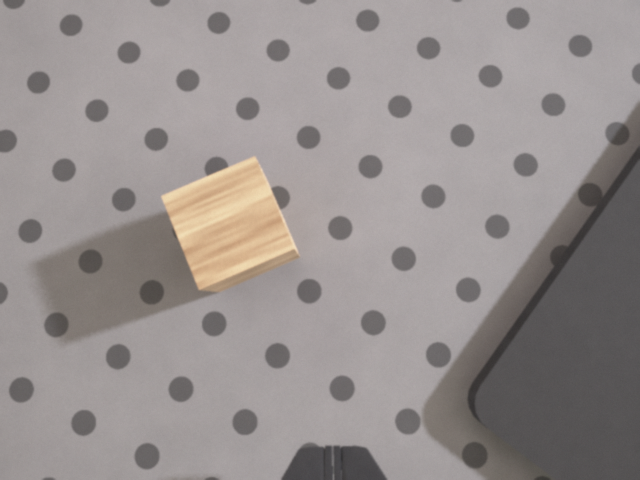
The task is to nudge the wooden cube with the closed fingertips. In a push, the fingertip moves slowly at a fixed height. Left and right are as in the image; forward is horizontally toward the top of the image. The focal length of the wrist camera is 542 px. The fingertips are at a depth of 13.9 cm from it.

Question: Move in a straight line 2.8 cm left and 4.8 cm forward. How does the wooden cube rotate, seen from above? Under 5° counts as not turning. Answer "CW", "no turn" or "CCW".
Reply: CW

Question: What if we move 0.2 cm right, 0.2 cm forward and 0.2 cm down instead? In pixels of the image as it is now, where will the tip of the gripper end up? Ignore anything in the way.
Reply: (340, 441)
